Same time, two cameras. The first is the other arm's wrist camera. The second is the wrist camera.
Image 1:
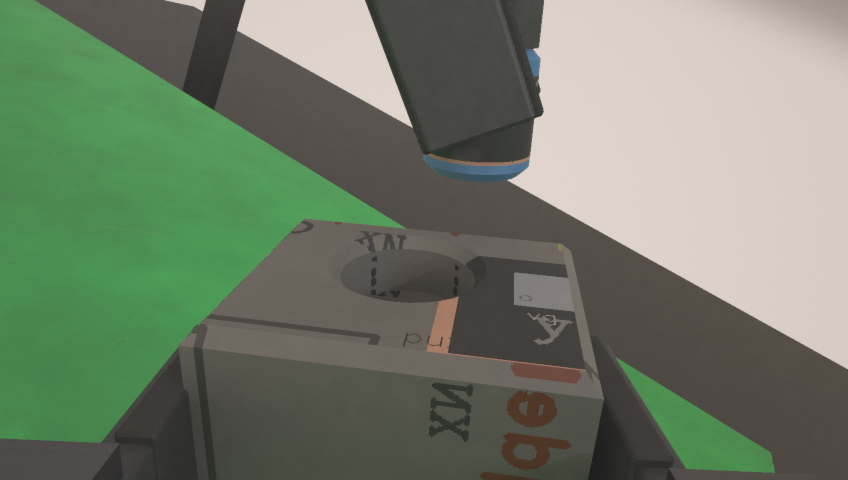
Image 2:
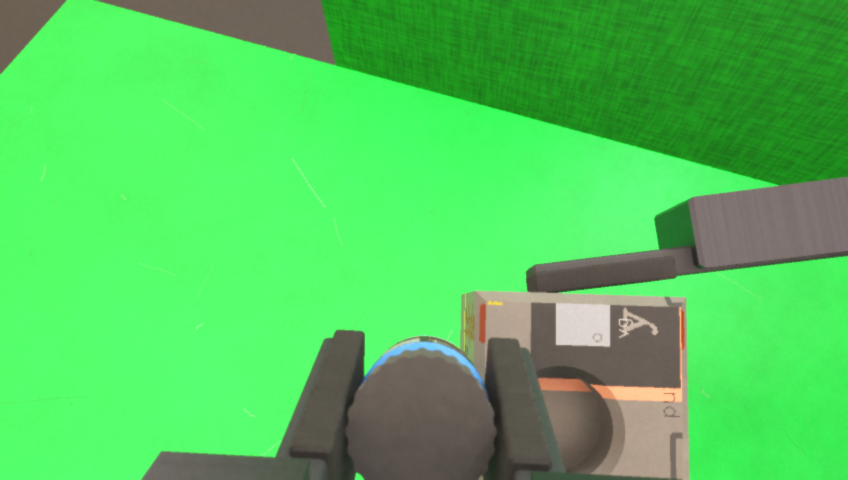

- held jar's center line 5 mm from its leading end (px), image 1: (477, 146)
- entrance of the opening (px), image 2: (562, 429)
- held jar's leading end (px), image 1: (475, 170)
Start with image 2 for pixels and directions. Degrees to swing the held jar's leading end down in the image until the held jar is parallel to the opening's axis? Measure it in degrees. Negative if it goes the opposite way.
+0.4
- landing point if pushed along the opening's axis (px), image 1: (471, 212)
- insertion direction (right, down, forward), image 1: [-0.05, 0.92, 0.38]
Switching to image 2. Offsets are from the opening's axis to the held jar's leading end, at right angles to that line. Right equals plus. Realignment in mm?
30 mm
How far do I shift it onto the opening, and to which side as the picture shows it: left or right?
30 mm to the right
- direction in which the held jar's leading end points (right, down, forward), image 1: [-0.04, 0.93, 0.37]
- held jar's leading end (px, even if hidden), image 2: (424, 390)
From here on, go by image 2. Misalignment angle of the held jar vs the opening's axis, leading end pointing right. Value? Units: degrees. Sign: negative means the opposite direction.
+0.4
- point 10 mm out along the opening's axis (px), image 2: (573, 440)
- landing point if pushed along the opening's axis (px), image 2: (424, 383)
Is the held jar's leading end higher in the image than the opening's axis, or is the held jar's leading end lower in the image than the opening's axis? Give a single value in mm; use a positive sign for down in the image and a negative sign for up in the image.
-10
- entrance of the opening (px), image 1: (408, 264)
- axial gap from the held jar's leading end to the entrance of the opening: 10 mm
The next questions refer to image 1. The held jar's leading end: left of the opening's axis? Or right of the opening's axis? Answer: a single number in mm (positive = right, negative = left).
+11
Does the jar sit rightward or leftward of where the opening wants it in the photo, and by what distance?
Rightward, 11 mm
